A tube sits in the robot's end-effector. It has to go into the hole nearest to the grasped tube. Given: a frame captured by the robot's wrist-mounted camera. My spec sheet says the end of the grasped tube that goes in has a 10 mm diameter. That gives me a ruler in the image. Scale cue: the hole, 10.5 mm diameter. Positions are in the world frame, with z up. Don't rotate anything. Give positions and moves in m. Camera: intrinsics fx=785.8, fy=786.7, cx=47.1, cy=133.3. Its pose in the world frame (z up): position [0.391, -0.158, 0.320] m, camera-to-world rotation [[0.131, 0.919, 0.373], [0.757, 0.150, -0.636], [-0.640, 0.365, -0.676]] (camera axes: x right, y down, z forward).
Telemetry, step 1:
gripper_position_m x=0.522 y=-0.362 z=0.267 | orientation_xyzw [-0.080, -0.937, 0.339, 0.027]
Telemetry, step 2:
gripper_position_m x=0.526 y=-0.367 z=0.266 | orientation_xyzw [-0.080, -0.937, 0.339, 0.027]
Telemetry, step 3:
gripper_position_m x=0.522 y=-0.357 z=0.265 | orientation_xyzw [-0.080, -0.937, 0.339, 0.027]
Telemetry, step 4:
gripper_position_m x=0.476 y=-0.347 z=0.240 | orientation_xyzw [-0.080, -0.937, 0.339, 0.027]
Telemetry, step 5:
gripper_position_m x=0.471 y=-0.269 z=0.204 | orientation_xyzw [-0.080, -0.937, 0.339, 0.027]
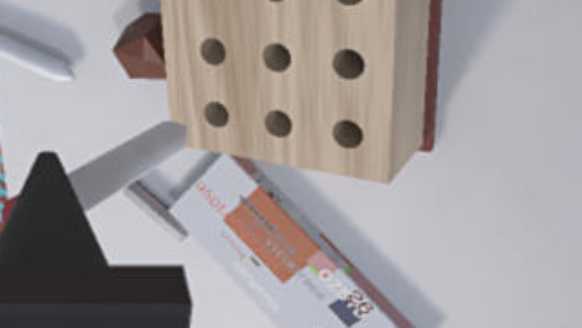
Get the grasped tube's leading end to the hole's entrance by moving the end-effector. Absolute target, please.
x=0.470 y=-0.271 z=0.140
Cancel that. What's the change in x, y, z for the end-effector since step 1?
x=-0.051 y=0.093 z=-0.063
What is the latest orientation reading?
[-0.080, -0.937, 0.339, 0.027]
